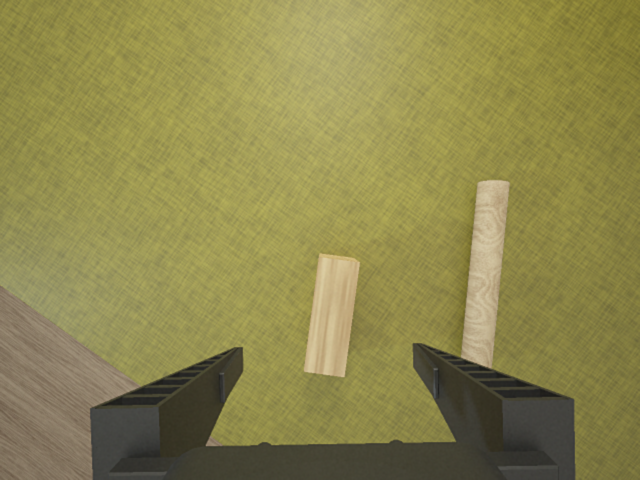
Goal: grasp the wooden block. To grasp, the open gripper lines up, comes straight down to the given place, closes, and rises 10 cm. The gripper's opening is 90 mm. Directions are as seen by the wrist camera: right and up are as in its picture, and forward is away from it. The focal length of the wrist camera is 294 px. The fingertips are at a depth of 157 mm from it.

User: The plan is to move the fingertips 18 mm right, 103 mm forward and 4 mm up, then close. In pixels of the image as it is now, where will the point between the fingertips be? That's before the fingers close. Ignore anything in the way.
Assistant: [345, 305]

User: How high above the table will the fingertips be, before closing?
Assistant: 31 mm

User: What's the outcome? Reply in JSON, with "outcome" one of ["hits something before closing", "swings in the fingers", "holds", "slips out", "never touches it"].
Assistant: {"outcome": "holds"}

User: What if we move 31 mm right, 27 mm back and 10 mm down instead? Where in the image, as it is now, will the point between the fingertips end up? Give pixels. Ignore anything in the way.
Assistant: [400, 403]

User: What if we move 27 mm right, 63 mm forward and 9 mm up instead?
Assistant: [361, 311]

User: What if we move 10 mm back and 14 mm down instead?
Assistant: [328, 393]

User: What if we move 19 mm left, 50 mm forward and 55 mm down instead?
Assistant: [298, 407]
